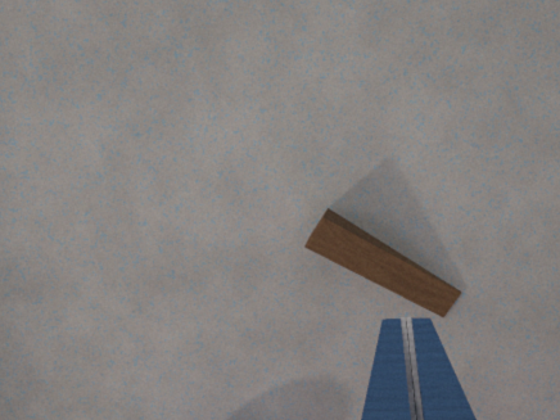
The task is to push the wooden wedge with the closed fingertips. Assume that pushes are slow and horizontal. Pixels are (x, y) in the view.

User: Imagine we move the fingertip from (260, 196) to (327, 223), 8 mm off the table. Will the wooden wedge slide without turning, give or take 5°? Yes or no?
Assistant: Yes
